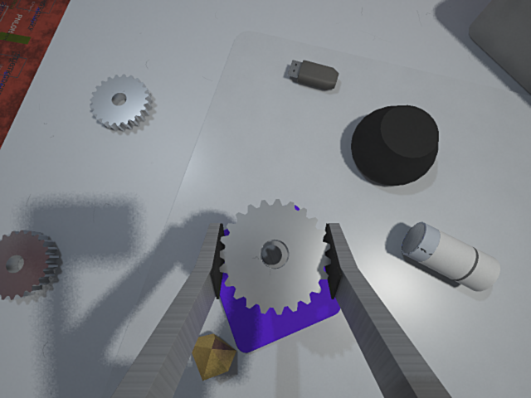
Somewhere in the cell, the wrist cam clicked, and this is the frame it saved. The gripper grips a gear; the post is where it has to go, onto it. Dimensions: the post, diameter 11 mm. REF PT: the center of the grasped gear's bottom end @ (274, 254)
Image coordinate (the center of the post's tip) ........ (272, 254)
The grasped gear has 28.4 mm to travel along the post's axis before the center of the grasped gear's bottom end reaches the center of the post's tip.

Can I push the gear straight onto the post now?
Yes. It's lined up and straight, so push it straight on.
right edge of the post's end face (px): (281, 254)
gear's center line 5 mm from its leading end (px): (274, 254)
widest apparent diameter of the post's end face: 20 px
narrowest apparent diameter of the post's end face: 19 px
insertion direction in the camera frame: [0.00, 0.23, 0.97]
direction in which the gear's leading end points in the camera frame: [0.00, 0.23, 0.97]
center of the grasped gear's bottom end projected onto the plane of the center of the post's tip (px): (272, 255)
